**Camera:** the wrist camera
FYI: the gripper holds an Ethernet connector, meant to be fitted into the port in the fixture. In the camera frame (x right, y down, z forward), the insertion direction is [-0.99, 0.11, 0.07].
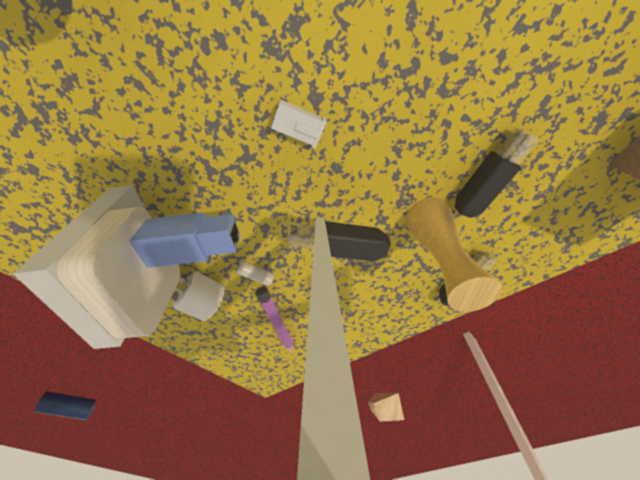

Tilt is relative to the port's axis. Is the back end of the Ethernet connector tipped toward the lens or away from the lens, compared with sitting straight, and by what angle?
Away from the lens, 10°

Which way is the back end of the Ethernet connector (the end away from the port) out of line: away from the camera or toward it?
Away from the camera

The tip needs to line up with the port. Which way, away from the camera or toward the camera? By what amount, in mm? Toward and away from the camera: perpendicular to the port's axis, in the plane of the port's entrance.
Away, 2.1 mm

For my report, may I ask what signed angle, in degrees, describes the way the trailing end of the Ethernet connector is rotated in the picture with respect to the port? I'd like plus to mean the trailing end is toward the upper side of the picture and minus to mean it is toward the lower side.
-13°

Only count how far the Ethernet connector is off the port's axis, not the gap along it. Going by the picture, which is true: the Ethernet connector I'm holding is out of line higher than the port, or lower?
lower

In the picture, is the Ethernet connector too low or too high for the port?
It's too low in the picture.

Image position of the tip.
(289, 234)

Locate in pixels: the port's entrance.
(234, 232)

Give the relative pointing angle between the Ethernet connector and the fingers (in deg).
91 deg

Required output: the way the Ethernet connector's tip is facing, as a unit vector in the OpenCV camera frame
[-0.99, -0.11, -0.12]

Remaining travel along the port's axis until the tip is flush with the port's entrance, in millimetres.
28.9 mm

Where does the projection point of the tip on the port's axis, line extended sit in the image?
(288, 226)

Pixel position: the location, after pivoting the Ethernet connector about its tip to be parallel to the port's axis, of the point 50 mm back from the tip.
(387, 222)

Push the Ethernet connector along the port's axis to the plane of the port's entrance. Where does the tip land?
(234, 240)
